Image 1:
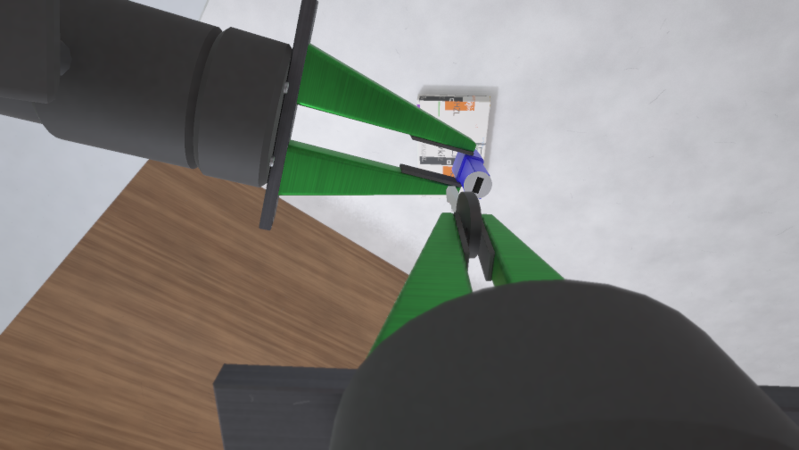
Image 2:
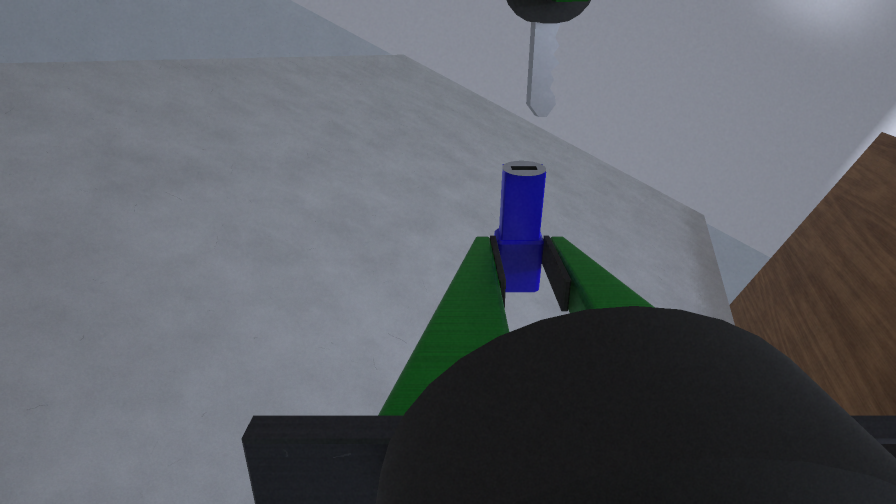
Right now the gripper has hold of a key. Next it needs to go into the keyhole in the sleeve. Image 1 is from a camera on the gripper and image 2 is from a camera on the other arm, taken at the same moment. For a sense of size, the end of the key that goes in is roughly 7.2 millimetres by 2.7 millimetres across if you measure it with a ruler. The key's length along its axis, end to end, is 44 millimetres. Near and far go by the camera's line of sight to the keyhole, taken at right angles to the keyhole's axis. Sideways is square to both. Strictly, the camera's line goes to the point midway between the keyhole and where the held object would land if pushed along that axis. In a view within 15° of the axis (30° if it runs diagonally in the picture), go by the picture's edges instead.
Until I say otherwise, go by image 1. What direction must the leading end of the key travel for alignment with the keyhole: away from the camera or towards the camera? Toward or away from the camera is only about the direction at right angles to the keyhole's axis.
Away
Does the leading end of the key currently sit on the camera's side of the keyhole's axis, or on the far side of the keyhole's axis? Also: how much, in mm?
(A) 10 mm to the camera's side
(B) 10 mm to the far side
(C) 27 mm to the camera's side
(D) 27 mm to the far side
A
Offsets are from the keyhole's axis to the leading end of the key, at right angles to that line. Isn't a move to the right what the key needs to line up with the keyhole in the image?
Yes
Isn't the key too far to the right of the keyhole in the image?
No
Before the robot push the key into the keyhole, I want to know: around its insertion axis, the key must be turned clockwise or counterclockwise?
Clockwise
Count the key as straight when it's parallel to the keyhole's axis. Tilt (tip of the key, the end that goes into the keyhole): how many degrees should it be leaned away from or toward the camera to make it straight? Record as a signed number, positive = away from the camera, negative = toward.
3°
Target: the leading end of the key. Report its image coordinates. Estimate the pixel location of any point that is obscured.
(449, 191)
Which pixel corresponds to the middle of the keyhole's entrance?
(477, 185)
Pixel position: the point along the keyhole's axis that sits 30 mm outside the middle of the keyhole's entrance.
(490, 209)
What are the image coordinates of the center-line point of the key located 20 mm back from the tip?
(459, 210)
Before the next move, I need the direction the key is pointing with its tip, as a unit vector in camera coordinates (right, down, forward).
[-0.09, -0.42, 0.90]
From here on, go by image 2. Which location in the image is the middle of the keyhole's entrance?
(524, 168)
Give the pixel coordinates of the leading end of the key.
(540, 116)
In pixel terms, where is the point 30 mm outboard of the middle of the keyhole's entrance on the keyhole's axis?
(532, 64)
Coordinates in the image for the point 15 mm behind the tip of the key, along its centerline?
(545, 53)
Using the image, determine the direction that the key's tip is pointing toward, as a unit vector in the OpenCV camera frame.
[0.00, 0.91, 0.42]
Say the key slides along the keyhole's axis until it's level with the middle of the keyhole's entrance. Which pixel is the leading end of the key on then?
(534, 188)
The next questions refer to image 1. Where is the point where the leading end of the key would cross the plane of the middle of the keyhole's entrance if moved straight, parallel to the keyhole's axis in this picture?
(444, 177)
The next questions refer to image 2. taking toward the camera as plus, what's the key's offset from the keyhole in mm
+16 mm
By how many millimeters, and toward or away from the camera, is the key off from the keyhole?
16 mm toward the camera.
